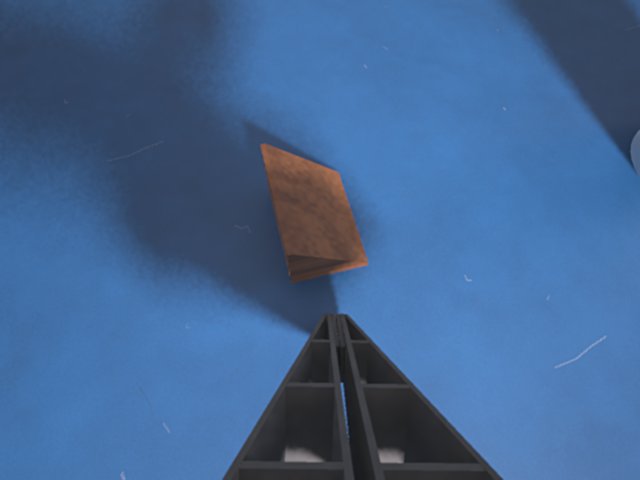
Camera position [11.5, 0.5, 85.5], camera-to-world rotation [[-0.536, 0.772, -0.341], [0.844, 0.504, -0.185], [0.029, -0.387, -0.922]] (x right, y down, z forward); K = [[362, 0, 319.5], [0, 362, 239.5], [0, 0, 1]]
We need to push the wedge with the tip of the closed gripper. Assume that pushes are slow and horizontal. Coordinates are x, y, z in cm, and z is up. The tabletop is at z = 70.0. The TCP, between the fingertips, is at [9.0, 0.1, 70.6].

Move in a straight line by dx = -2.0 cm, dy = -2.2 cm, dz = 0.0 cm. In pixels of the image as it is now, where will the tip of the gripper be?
[315, 261]

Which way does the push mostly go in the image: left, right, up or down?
up

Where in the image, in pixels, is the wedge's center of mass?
[305, 216]

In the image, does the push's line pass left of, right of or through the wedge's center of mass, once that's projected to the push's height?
Through it

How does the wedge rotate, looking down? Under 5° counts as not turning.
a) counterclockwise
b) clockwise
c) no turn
c

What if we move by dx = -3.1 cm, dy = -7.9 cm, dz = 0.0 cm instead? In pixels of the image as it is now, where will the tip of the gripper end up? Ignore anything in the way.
[227, 182]

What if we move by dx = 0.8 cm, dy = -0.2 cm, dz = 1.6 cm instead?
[320, 338]

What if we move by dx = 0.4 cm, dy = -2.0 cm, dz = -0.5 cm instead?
[288, 312]

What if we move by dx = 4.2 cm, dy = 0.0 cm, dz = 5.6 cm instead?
[253, 450]
